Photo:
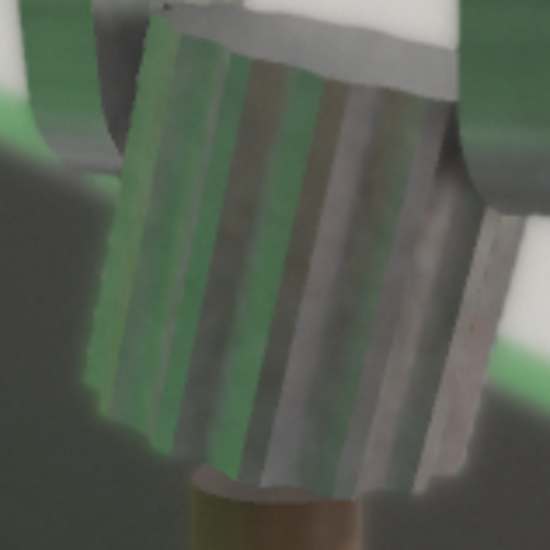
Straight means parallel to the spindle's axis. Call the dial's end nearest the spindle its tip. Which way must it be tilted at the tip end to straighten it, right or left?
right
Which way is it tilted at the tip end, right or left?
left
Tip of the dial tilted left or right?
Left
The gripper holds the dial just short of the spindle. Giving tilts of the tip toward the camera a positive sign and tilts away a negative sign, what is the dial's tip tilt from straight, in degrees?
-6°
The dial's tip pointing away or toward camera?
away
